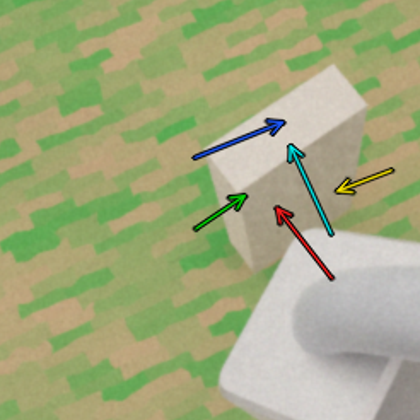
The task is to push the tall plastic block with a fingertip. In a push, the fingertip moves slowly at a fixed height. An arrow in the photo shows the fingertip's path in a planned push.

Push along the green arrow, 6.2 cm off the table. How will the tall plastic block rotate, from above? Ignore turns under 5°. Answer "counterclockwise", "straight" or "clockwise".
straight
